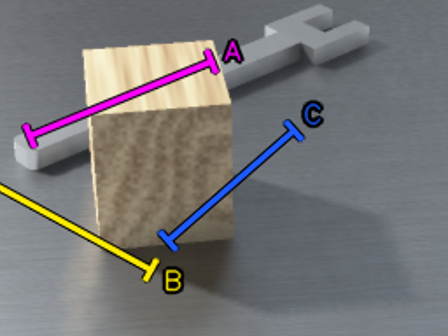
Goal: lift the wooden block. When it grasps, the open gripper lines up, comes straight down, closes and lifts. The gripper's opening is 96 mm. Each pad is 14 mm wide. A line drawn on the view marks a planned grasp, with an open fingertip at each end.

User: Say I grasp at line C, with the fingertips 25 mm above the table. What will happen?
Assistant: It slips out as the fingers close.
